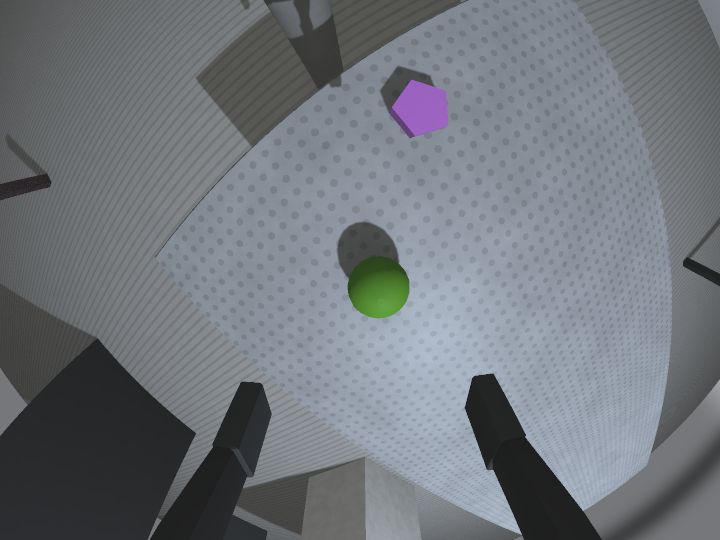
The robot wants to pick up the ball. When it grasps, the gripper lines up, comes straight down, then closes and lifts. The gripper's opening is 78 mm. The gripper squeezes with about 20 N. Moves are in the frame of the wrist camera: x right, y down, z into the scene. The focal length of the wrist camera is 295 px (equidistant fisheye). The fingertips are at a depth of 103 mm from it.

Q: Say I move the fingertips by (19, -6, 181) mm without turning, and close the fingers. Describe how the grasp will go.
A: It slips out as the fingers close.

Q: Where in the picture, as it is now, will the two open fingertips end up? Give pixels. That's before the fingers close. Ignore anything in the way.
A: (342, 315) and (421, 312)

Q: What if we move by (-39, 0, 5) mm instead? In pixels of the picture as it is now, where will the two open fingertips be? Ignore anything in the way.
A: (189, 384) and (366, 393)

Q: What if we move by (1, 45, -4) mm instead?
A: (279, 490) and (459, 485)

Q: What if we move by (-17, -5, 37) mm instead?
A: (256, 358) and (410, 356)

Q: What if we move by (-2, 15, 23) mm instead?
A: (280, 406) and (444, 402)
